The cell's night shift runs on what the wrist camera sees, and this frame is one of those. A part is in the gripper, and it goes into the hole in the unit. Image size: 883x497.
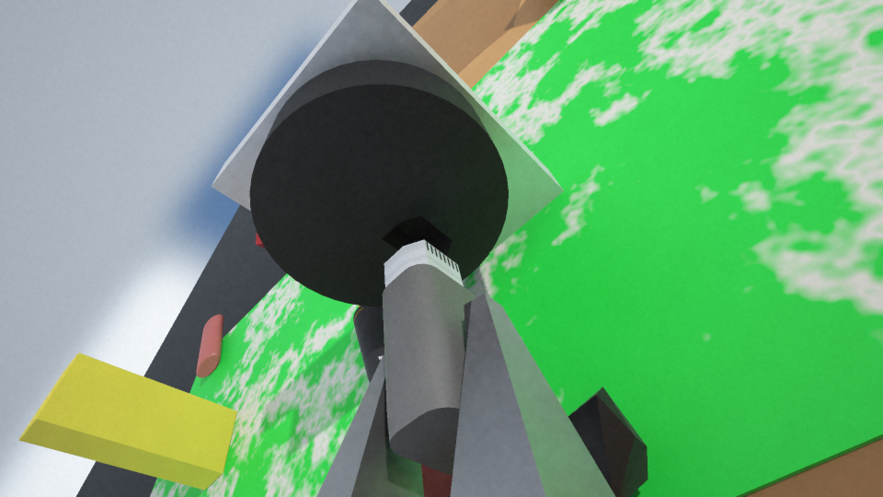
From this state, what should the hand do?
It's lined up and straight, so push it straight in.
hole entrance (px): (421,242)
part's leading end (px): (425,266)
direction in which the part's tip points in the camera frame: [-0.13, -0.59, 0.80]
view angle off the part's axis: 39 deg
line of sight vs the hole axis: 36 deg
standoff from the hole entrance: 11.1 mm
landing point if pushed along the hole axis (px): (421,242)
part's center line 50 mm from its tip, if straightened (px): (454,441)
